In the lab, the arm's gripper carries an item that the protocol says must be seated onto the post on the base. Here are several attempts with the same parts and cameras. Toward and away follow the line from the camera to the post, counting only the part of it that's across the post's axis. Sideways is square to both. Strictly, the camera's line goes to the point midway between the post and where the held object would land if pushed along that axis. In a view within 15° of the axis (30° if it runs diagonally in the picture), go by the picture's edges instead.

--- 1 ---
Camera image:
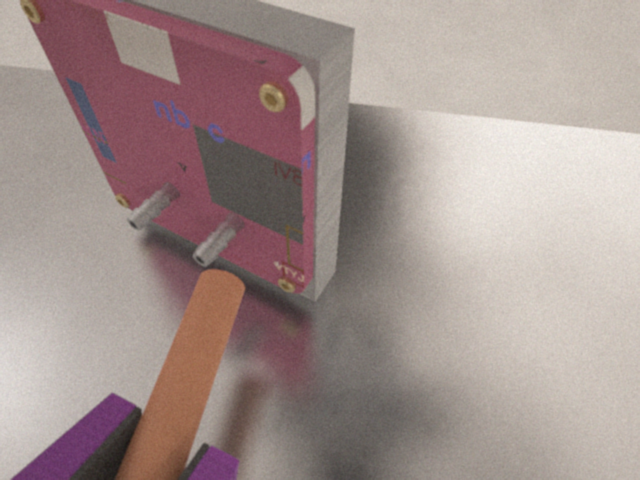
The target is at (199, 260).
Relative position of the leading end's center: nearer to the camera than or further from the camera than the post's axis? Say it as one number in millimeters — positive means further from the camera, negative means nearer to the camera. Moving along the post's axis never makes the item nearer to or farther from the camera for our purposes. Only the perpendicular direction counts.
-4.9
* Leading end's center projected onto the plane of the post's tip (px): (228, 275)
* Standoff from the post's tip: 2.5 mm

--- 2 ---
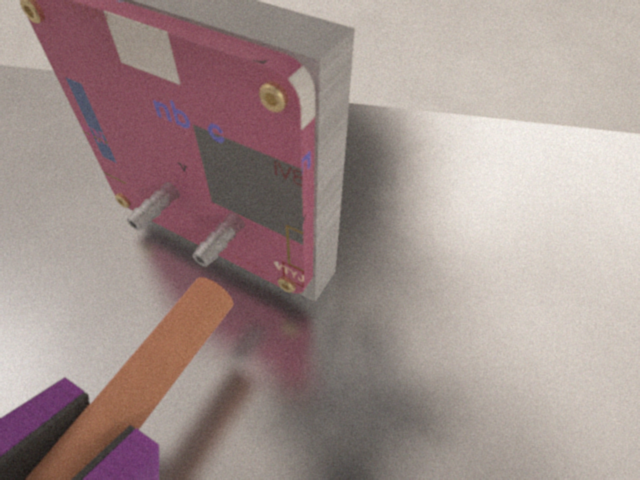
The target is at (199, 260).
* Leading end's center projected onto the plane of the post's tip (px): (224, 280)
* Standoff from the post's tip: 4.0 mm

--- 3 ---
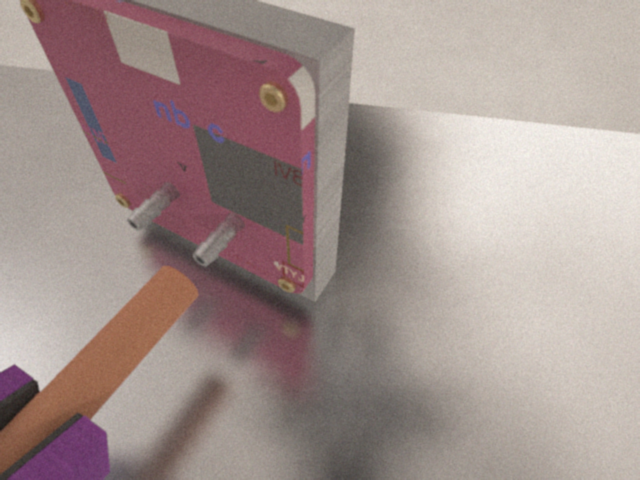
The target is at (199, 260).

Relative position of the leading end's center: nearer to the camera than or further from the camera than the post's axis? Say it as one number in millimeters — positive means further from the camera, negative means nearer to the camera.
0.0

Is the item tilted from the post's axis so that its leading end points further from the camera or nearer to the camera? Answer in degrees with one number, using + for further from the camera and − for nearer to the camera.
0
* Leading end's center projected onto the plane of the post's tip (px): (199, 260)
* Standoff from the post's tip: 7.5 mm
